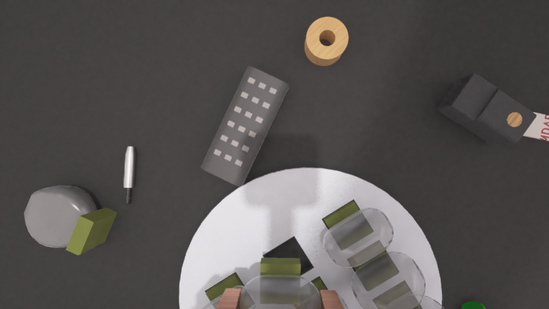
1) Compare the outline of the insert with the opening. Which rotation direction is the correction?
Counterclockwise

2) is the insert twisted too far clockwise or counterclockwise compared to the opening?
clockwise

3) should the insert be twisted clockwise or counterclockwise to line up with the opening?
counterclockwise

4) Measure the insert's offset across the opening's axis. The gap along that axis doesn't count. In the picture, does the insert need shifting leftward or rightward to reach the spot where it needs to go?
It needs shifting rightward.

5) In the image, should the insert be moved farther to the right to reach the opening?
Yes

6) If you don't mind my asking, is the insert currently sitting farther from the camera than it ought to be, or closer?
farther
